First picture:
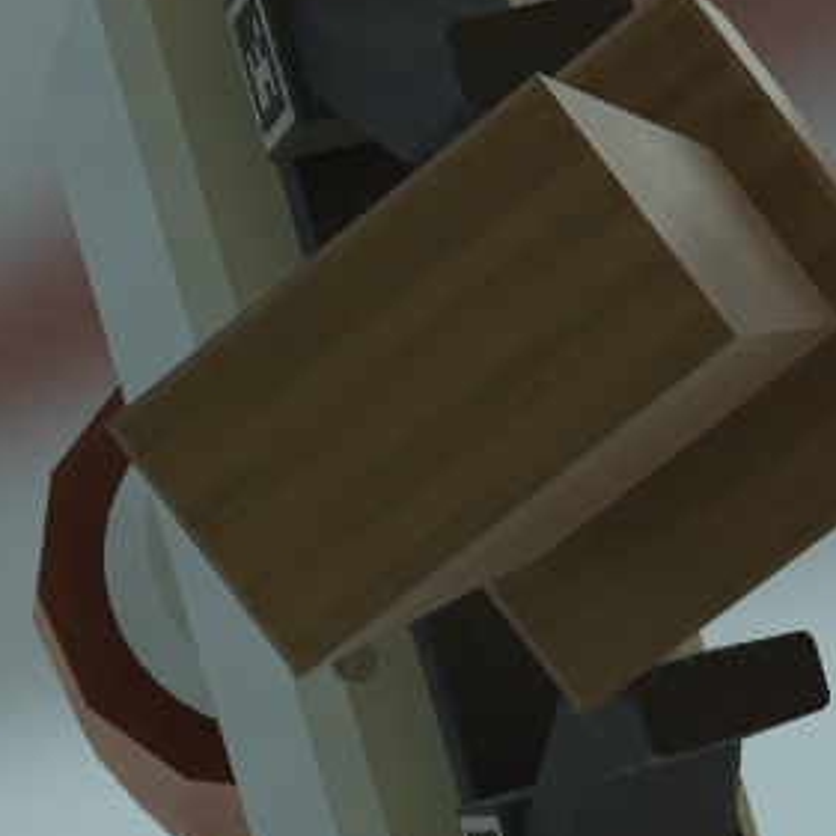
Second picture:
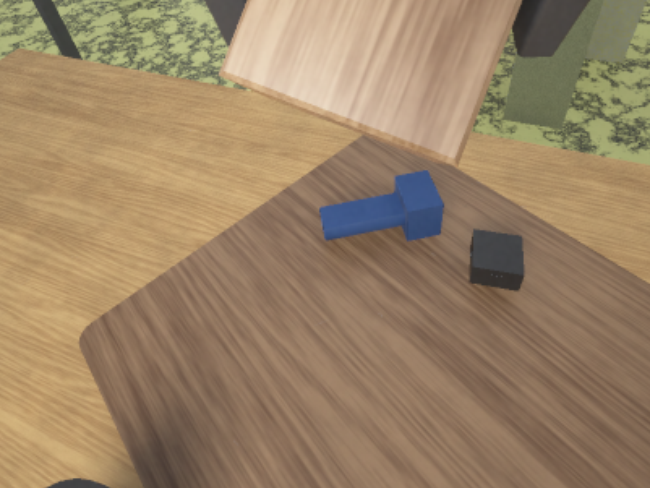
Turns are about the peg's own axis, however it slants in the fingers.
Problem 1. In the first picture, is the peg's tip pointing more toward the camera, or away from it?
Toward
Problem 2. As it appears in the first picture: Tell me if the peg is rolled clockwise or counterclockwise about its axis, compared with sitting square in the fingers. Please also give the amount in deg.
21.0° counterclockwise
